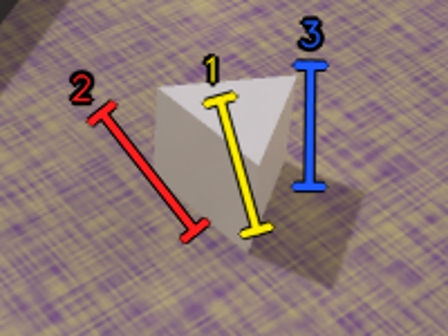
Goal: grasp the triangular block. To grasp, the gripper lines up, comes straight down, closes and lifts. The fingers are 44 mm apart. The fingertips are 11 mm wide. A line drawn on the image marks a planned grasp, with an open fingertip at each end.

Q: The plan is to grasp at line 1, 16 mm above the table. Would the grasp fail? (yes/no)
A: no
